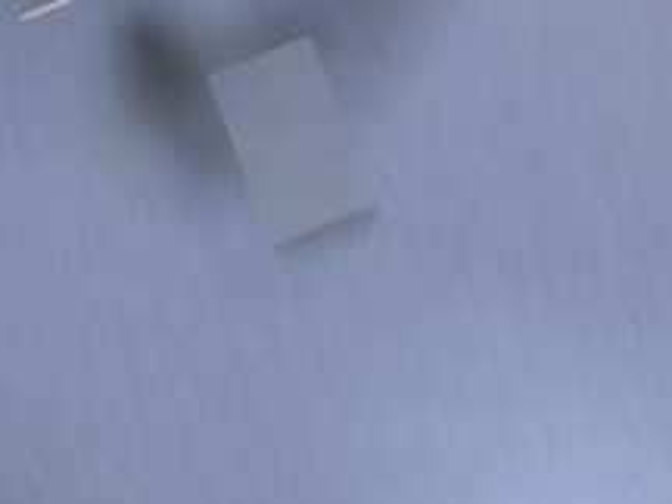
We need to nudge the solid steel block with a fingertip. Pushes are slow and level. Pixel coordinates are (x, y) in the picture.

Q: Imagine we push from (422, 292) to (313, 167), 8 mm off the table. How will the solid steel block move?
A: It slides along with almost no turn.
